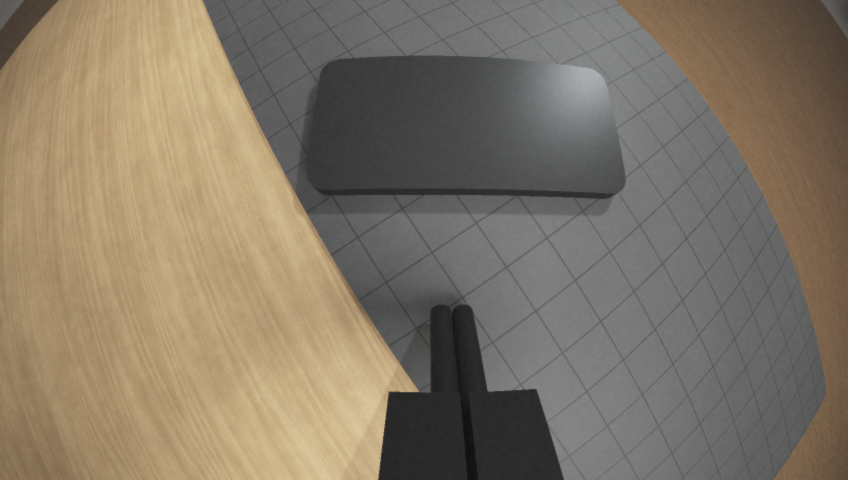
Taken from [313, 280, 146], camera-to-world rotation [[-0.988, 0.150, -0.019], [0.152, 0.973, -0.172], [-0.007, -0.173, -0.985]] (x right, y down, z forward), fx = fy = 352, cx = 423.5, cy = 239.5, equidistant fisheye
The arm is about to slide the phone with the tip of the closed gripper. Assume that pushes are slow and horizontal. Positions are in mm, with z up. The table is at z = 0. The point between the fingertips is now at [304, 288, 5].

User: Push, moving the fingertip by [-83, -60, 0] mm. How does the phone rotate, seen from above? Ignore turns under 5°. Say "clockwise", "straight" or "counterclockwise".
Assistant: counterclockwise

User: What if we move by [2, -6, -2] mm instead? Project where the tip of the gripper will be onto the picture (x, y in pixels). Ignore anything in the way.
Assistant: [442, 301]
